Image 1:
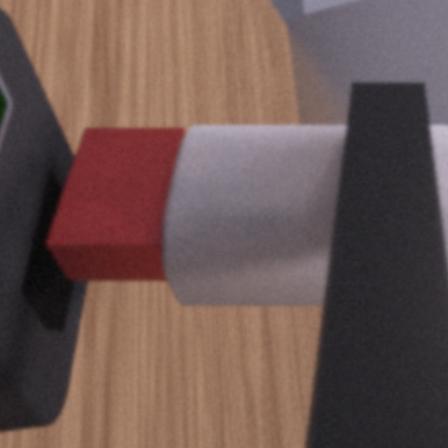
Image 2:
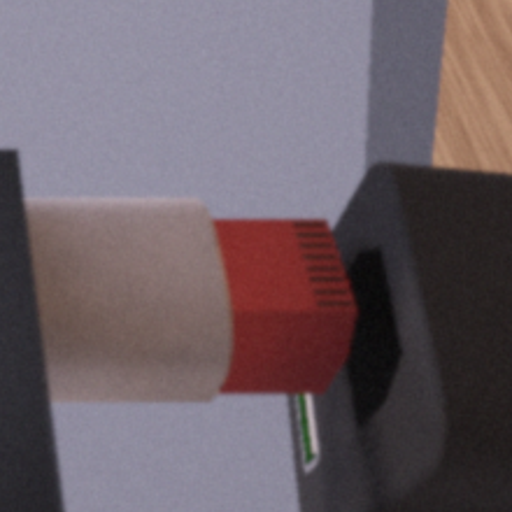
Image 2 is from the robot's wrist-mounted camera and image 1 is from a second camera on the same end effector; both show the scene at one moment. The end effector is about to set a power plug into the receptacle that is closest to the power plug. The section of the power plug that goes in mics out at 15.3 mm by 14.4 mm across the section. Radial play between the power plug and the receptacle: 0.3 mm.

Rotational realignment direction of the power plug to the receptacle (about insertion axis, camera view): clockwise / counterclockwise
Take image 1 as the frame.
clockwise
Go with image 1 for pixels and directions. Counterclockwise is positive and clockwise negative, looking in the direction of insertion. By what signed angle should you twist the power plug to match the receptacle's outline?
-3.8°
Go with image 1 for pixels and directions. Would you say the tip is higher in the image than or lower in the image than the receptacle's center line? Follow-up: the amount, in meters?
Higher, 0.005 m
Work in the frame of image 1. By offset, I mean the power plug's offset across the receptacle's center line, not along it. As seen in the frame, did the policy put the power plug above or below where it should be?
Above
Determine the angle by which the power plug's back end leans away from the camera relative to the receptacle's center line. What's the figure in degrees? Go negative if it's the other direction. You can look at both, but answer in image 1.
-3.2
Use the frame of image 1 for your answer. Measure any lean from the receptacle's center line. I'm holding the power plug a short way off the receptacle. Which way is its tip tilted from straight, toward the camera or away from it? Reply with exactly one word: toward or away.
away
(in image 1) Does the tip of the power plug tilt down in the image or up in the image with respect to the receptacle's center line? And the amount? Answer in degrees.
Up, 6.3 degrees
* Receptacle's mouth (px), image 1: (55, 258)
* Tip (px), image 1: (82, 213)
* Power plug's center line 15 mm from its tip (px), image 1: (203, 213)
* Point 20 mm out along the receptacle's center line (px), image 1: (221, 239)
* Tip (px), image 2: (323, 297)
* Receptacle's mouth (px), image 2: (367, 328)
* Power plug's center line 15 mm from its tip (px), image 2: (186, 297)
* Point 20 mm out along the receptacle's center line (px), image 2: (171, 307)
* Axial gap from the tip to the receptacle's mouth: 0.003 m
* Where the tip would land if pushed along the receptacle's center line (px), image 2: (352, 300)
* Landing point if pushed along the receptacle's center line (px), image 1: (56, 216)
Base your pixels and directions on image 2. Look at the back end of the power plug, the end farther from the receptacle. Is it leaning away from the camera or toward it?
Toward it
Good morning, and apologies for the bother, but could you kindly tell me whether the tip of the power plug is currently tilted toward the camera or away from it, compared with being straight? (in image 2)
Away
